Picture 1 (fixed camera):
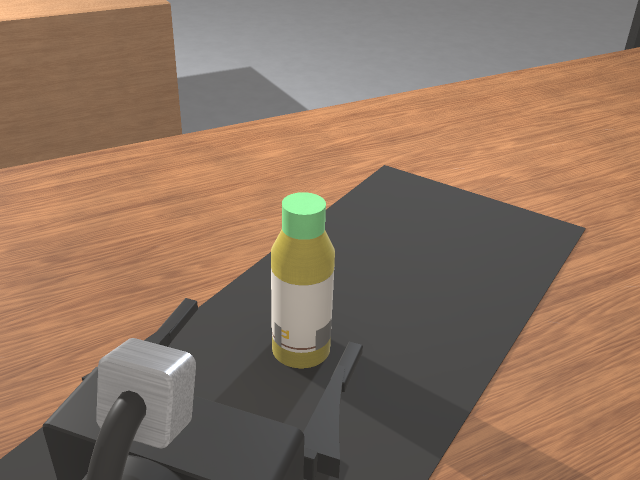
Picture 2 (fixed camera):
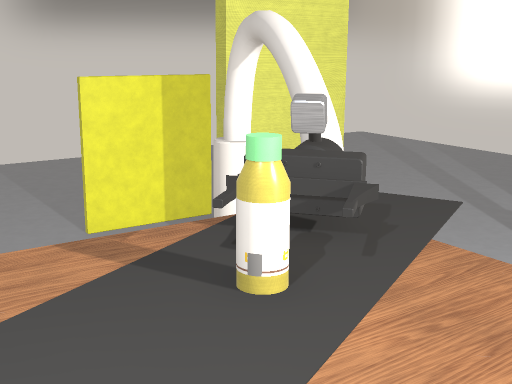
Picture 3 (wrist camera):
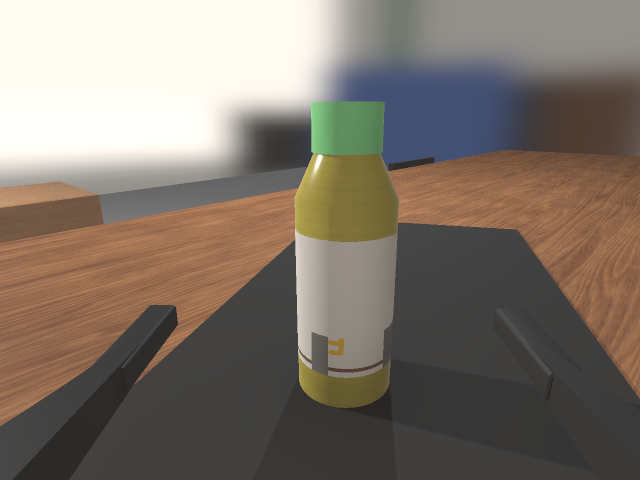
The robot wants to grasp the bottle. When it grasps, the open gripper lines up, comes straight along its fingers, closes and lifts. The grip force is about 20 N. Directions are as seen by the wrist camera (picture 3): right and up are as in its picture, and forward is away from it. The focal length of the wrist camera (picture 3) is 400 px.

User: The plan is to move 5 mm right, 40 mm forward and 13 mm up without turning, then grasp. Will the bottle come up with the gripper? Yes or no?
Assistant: Yes
